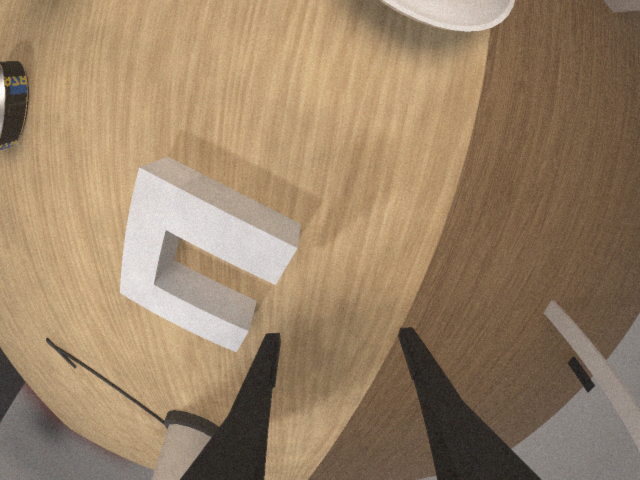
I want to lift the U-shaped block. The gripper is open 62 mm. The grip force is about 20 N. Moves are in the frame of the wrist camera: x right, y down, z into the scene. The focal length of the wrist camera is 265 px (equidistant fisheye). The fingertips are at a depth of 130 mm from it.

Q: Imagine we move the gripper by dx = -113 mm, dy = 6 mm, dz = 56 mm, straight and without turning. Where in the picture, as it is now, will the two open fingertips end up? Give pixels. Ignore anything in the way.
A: (158, 307) and (225, 312)

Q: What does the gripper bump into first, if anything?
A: The U-shaped block
